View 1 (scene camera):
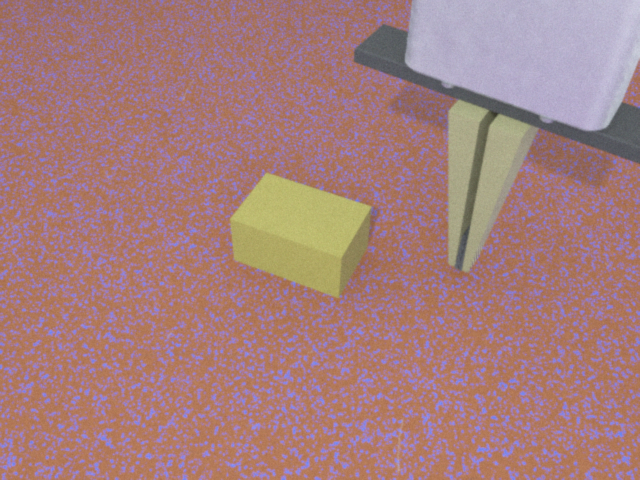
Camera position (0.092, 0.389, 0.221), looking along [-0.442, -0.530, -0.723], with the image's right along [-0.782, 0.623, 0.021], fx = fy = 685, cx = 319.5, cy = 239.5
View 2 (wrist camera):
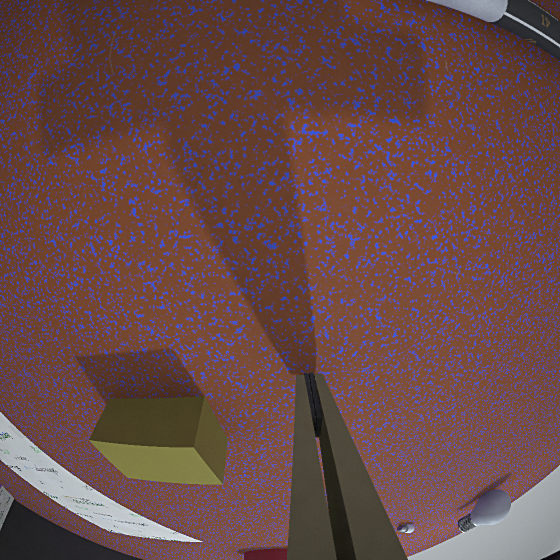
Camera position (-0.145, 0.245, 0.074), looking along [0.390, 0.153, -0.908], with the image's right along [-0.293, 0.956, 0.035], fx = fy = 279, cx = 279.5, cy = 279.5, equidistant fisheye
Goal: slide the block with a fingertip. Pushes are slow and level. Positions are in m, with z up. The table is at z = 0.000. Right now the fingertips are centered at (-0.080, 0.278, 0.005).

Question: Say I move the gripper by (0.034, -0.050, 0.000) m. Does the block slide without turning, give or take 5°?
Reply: No.

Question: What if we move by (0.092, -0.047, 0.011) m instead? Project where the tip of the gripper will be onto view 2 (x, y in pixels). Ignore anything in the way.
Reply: (165, 484)

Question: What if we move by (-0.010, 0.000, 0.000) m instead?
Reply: (318, 362)

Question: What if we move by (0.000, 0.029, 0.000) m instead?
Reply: (376, 392)

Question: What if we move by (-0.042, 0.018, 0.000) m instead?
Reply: (406, 293)
